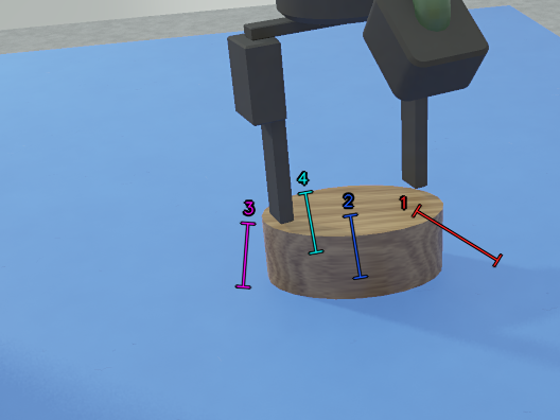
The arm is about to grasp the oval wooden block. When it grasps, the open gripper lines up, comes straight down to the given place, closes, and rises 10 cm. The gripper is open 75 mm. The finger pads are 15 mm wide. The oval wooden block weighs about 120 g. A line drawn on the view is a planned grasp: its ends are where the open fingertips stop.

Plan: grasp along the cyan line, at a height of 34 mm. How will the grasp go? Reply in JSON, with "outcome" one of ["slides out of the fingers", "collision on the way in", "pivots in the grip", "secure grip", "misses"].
{"outcome": "secure grip"}
